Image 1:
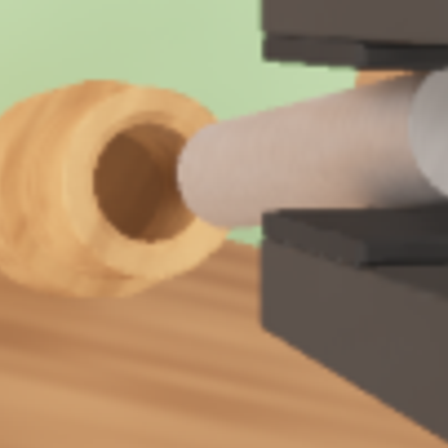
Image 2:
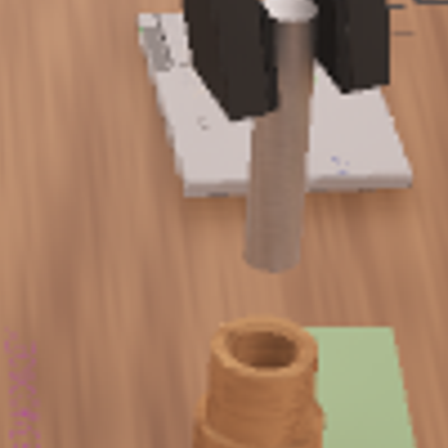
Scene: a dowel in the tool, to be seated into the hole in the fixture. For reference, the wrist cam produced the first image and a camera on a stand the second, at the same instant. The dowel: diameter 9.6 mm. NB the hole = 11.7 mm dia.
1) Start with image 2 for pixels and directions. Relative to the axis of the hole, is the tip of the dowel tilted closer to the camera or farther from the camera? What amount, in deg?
Closer, 3°
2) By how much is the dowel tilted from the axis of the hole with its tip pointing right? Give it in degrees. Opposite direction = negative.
0
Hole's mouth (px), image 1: (153, 182)
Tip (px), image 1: (229, 175)
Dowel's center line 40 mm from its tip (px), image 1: (421, 140)
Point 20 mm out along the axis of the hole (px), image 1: (231, 173)
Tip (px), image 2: (271, 257)
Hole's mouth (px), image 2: (264, 345)
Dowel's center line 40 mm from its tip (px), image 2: (286, 51)
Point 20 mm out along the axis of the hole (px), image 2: (271, 249)
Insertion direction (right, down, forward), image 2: [-0.03, 0.87, 0.50]
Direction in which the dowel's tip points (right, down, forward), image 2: [-0.04, 0.89, 0.46]
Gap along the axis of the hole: 18.6 mm
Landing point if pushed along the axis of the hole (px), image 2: (264, 346)
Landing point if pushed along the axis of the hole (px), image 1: (157, 183)
